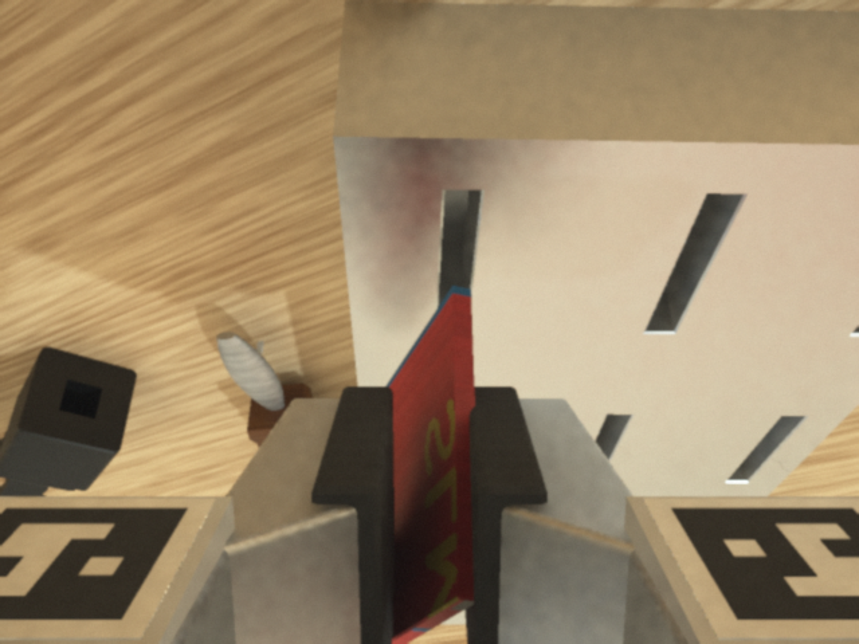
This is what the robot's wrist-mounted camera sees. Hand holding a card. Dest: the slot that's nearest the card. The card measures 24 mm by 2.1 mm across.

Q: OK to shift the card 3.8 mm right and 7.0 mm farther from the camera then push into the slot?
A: Not yet. That move goes the wrong way. Turn the card 18.2° counterclockwise, as seen from its rear end. Move the card 3.8 mm right and 7.0 mm closer to the camera. Then guide it straight in.
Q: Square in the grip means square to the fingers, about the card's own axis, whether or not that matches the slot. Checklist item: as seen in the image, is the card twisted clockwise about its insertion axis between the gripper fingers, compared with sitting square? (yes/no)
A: Yes
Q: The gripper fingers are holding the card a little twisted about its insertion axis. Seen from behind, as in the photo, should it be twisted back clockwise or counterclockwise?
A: Counterclockwise
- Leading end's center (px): (424, 341)
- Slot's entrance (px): (456, 269)
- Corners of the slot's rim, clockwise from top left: (444, 191), (481, 191), (465, 330), (436, 330)
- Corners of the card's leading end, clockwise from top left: (452, 284), (471, 288), (400, 387), (385, 385)
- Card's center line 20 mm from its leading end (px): (423, 507)
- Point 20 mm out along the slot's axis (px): (461, 430)
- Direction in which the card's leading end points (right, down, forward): [0.00, -0.85, 0.53]
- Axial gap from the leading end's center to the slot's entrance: 5.1 mm
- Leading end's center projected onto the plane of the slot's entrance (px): (424, 304)
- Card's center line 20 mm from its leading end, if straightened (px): (424, 505)
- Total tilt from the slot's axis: 1.4°
